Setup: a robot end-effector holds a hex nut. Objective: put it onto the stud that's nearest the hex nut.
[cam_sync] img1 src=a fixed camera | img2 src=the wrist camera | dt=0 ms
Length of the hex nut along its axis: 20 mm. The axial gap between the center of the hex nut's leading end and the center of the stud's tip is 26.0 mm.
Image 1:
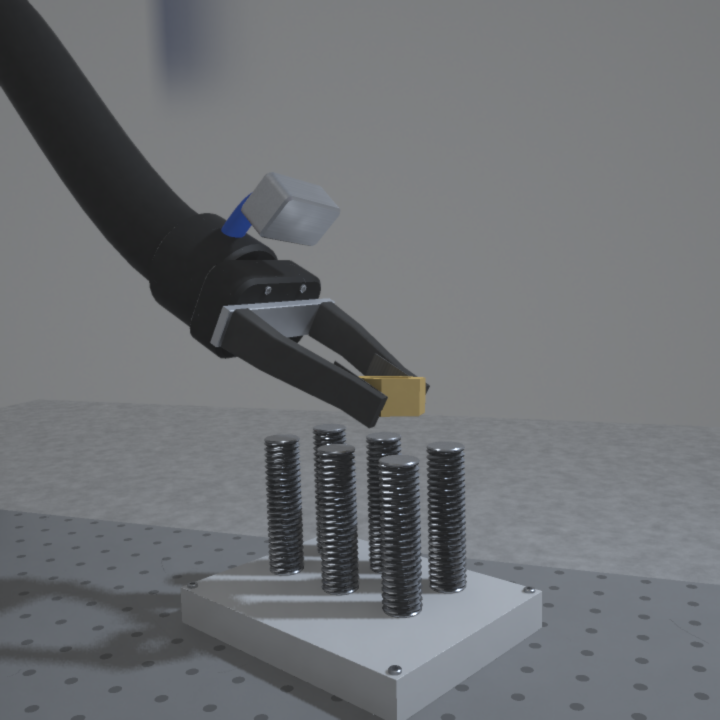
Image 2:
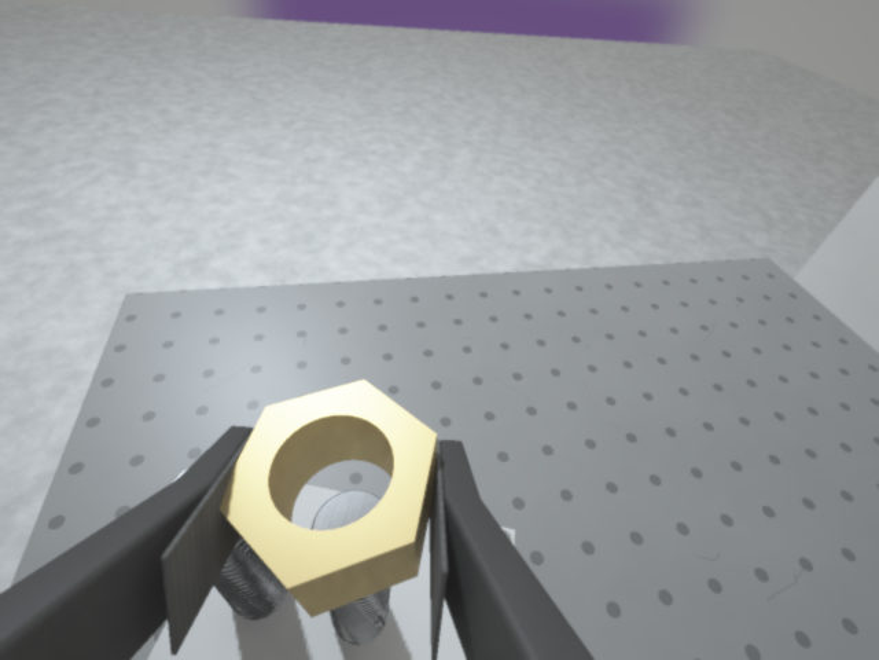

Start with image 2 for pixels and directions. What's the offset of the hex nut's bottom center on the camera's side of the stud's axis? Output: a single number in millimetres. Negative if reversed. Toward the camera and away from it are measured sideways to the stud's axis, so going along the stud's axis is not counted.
6

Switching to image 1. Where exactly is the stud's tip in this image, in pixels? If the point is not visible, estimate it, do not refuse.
(398, 459)

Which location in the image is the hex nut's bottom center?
(388, 413)

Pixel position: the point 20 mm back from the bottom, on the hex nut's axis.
(389, 378)

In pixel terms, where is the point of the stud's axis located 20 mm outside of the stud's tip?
(398, 424)

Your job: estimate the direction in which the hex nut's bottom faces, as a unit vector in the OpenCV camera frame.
[-0.01, 1.00, 0.02]

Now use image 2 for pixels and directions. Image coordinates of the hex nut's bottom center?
(346, 509)

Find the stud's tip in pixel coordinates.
(352, 527)

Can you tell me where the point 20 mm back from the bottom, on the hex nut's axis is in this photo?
(332, 467)

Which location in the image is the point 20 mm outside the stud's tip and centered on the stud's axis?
(349, 496)

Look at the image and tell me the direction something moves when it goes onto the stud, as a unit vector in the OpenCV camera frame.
[-0.10, 0.70, 0.71]

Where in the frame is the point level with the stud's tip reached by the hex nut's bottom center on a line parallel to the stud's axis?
(351, 549)

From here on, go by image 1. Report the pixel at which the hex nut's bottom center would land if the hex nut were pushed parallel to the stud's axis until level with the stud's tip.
(389, 458)
